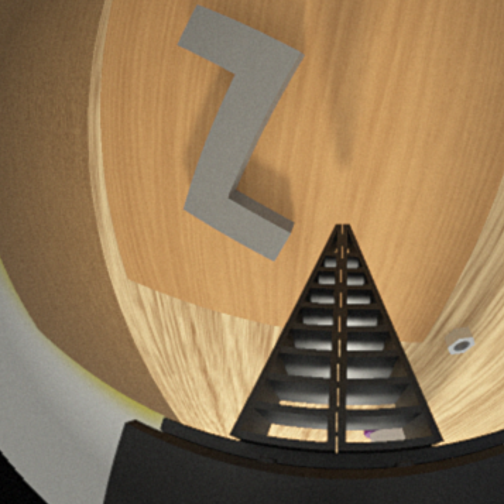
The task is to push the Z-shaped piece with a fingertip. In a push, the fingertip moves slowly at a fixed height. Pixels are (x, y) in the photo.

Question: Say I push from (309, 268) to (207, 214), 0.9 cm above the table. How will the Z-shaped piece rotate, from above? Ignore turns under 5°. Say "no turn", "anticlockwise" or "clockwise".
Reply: clockwise
